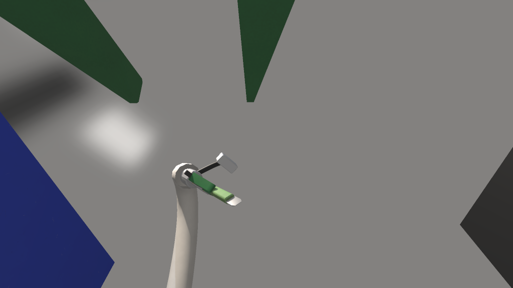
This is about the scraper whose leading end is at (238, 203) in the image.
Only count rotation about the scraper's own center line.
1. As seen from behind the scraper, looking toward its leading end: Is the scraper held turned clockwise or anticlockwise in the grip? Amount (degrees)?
26.6° anticlockwise
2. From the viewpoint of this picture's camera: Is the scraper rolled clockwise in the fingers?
Yes
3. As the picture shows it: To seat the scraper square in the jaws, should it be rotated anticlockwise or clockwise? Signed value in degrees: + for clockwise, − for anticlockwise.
-26.6
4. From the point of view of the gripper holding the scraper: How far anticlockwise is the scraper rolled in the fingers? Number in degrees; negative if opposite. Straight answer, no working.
26.6
